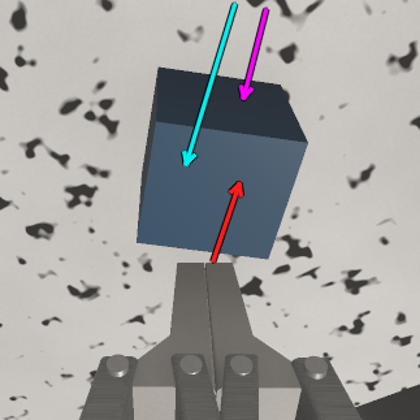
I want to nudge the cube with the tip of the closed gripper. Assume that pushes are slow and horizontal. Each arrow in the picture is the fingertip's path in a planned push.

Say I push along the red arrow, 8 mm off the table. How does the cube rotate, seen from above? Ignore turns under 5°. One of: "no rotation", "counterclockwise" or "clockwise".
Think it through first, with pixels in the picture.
The push goes from (213, 260) to (239, 183).
In the picture, it goes mostly up.
The center of mass is at (211, 160). Projected to the push's height, it's at (209, 146).
The push's line passes right of the center of mass.
Pushing up, right of the center of mass, turns it counterclockwise.
Answer: counterclockwise
